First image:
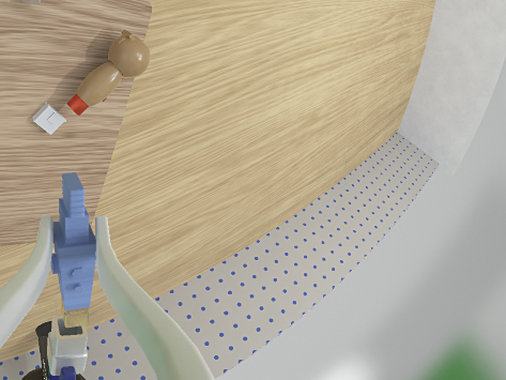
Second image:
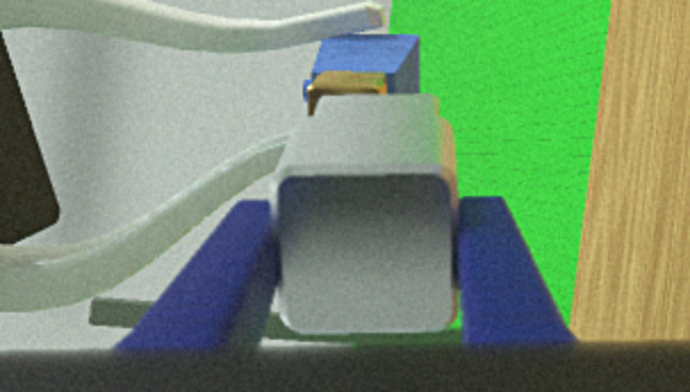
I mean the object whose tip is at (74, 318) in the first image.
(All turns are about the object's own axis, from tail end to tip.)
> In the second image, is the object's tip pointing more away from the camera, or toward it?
toward

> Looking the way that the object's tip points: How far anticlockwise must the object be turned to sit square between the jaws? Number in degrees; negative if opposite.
-12

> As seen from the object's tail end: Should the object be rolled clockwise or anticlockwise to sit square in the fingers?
clockwise

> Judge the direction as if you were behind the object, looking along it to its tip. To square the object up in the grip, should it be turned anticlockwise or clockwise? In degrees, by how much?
clockwise, 12 deg
